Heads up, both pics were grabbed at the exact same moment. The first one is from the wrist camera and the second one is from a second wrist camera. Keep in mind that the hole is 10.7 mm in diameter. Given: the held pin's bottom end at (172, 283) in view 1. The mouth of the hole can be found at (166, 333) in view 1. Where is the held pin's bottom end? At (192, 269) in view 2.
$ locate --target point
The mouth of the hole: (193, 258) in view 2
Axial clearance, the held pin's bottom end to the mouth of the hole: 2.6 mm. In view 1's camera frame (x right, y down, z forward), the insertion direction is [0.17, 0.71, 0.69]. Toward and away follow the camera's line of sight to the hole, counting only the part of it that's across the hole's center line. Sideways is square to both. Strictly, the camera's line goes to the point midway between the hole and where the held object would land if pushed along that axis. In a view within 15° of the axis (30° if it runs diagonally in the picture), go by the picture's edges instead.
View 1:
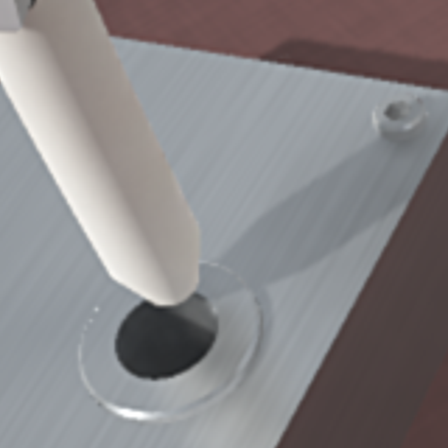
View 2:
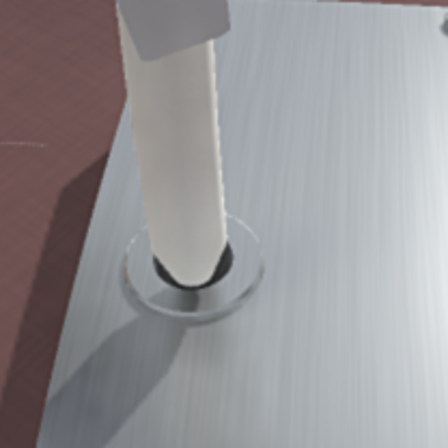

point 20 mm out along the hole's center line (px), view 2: (179, 143)
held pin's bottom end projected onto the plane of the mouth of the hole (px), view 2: (194, 282)

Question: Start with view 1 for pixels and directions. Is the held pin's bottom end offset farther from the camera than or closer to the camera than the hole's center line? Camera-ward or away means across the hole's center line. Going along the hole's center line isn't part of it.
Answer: farther
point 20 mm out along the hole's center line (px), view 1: (87, 195)

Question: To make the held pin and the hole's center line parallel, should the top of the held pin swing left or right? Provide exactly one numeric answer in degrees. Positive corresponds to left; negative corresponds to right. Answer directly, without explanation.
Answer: 0
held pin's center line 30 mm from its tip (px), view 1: (52, 52)
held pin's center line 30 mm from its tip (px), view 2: (170, 78)
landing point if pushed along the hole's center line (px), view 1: (181, 299)

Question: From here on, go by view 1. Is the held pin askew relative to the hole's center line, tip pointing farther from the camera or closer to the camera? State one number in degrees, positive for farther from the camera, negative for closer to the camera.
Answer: 0
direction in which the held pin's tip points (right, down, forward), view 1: [0.17, 0.71, 0.69]
